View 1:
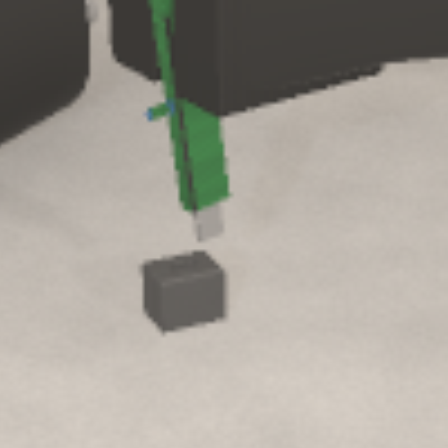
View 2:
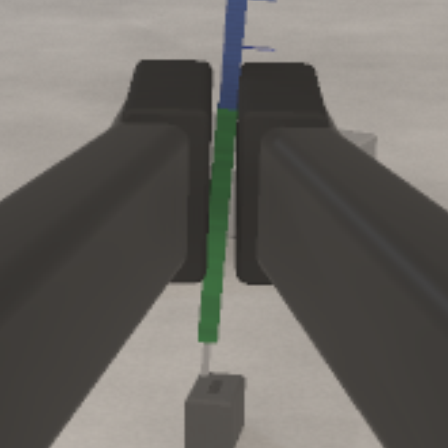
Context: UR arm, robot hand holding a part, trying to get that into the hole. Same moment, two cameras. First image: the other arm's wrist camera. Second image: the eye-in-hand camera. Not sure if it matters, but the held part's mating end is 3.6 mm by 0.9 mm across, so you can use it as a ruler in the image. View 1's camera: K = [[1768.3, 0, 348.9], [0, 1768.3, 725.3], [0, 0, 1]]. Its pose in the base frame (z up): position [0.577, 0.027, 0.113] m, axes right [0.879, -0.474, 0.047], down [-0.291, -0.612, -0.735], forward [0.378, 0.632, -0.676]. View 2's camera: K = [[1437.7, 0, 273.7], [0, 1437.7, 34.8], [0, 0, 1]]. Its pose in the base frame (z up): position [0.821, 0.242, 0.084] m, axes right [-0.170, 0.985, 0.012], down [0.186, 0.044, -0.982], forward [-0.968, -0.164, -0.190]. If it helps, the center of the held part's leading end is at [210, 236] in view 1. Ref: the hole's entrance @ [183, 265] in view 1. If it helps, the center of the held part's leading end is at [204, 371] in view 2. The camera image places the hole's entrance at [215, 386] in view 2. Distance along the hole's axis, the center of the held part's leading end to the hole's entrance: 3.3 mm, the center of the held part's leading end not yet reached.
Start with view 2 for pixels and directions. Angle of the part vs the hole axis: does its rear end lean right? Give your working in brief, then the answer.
Leading end at [204, 371]
30 mm back along its center line: [225, 129]
If it were straight, that would be at [205, 133]
The difference has a component of 20.2 px right
At about 8.41 px/mm, that's 20.2 / 8.41 = 2.4 mm
Its rear end leans asin(2.4 / 30) = 5° that way, so its leading end points left
Final answer: yes
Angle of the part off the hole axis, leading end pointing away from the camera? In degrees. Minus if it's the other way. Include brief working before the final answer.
Leading end at [204, 371]
30 mm back along its center line: [225, 129]
If it were straight, that would be at [205, 133]
The difference has a component of 6.0 px away from the camera
At about 2.15 px/mm, that's 6.0 / 2.15 = 2.8 mm
Its rear end leans asin(2.8 / 30) = 5° that way, so its leading end points towards the camera
Final answer: -5
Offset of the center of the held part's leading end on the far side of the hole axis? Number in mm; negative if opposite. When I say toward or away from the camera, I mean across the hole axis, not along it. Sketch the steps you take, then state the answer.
View 2: leading end at [204, 371], hole at [215, 386]
View 1: leading end at [210, 236], hole at [183, 265]
Let g be the gap along the axis, d the offset away from view 2's camera, and s the offset to the right in view 2
s ≈ -1.3 mm
In view 2 it looks 1.7 mm out along the axis: 0.91 g + 0.42 d = 1.7
In view 1 it looks 3.3 mm across the axis (right is positive): -0.81 d - 0.59 s = 3.3
Solving: g = 3.3 mm, d = -3.1 mm
Final answer: -3.1
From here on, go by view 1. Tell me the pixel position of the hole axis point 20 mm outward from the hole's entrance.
[180, 106]
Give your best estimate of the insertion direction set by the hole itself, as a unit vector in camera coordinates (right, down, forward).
[-0.05, 0.73, 0.68]
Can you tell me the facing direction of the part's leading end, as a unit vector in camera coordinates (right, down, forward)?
[0.08, 0.73, 0.68]
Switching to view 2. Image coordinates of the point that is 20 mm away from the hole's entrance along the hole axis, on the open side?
[216, 232]
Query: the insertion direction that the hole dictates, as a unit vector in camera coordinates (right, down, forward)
[-0.01, 0.98, 0.19]
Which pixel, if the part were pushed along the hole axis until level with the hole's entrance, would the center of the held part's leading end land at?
[204, 397]
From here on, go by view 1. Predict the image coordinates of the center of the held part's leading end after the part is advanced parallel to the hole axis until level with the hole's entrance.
[210, 262]
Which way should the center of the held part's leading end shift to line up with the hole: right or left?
left
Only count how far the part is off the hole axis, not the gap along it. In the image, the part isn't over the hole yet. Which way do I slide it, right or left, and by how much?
Left, 3.3 mm
